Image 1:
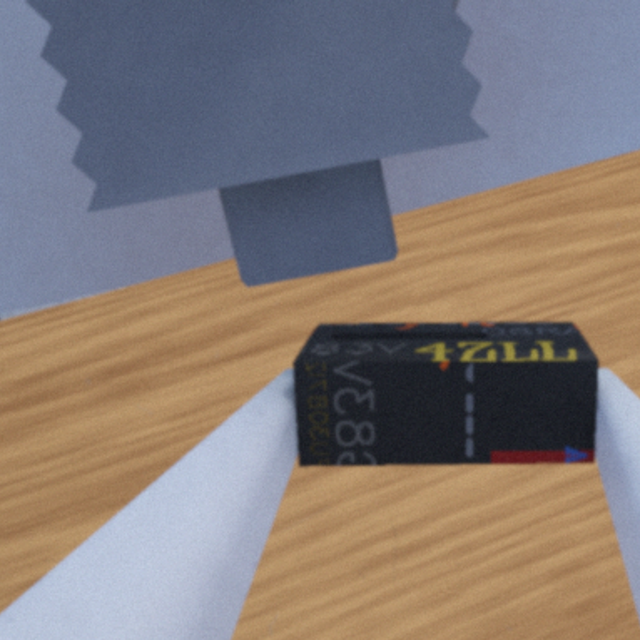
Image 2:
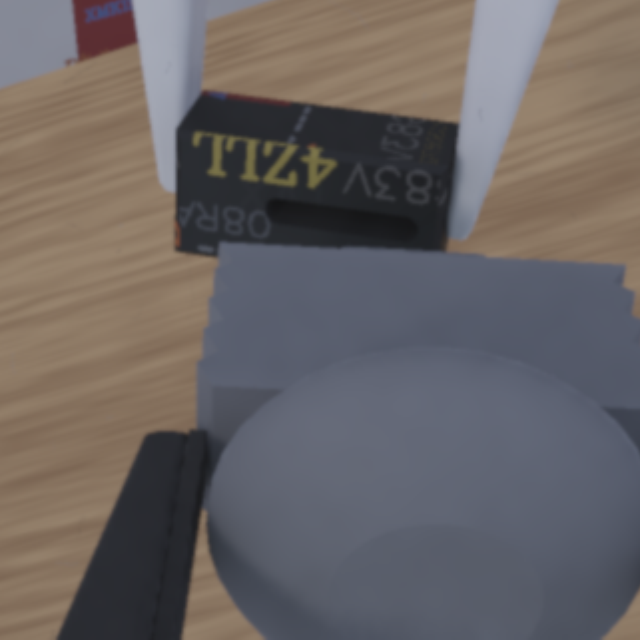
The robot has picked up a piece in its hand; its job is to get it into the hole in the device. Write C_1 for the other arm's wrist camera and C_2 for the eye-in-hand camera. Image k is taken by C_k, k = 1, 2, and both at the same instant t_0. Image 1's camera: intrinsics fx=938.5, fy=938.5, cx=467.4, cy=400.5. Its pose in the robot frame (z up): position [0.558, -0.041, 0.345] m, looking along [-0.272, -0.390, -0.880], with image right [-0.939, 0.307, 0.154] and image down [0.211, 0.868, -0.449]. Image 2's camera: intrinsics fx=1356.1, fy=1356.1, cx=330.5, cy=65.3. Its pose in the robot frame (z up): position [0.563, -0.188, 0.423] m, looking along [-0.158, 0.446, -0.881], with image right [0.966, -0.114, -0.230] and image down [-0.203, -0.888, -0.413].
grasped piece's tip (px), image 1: (321, 272)
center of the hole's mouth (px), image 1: (409, 335)
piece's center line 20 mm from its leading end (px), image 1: (291, 141)
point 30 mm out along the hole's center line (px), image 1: (405, 141)
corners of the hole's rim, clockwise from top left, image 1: (331, 333), (488, 332), (489, 338), (327, 339)
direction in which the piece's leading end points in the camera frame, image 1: [0.18, 0.94, 0.28]
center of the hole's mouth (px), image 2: (340, 220)
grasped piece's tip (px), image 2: (413, 261)
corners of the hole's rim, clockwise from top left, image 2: (265, 196), (418, 218), (415, 243), (264, 222)
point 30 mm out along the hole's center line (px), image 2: (301, 321)
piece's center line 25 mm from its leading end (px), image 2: (419, 356)
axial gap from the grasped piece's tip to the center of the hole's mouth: 10 mm
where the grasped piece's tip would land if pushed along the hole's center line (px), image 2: (421, 228)
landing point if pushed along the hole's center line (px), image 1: (324, 337)
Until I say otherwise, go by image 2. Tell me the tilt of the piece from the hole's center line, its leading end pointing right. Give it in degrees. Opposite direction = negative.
-9.8
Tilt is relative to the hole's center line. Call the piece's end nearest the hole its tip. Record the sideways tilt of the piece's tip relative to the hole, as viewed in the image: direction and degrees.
Left, 9.8°
